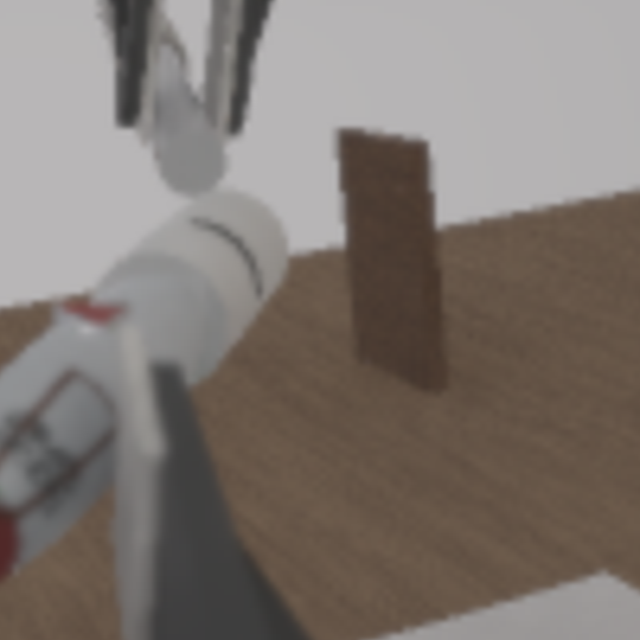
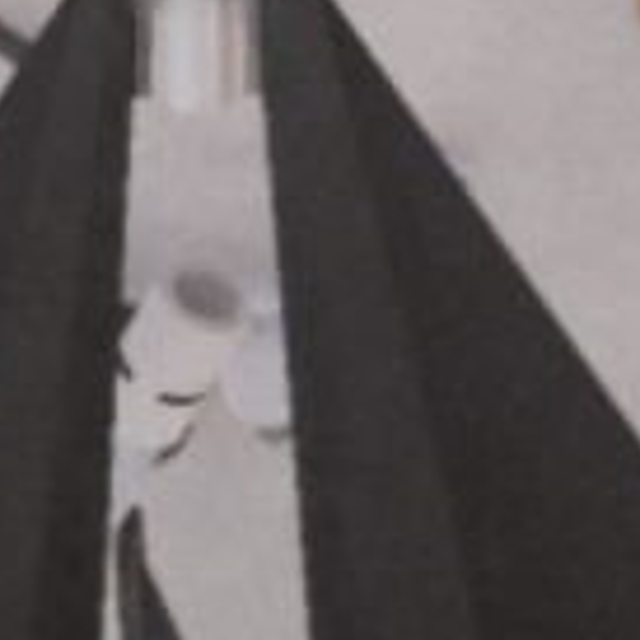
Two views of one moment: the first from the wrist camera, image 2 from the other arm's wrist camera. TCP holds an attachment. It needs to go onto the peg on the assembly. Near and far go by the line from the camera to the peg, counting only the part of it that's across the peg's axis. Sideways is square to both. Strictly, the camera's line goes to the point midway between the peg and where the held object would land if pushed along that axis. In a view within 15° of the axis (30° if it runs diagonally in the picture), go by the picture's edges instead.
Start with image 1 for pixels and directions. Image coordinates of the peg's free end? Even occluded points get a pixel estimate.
[192, 163]
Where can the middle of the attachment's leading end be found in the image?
[229, 248]
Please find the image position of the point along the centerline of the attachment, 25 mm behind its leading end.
[159, 321]
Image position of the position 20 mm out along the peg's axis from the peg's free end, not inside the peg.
[209, 206]
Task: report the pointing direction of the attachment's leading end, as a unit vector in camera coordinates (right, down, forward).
[0.38, -0.27, 0.88]
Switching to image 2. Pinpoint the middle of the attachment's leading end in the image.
[206, 294]
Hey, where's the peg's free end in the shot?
[197, 93]
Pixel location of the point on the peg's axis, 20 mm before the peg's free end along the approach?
[198, 228]
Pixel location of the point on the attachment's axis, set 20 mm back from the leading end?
[152, 388]
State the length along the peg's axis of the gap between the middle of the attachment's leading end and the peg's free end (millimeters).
32
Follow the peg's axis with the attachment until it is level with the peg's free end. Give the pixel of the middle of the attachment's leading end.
[205, 87]
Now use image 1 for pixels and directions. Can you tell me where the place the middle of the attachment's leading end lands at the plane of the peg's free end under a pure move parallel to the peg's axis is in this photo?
[198, 173]
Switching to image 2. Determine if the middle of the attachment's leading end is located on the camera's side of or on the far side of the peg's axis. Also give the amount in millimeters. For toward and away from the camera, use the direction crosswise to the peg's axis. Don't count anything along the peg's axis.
1 mm to the far side
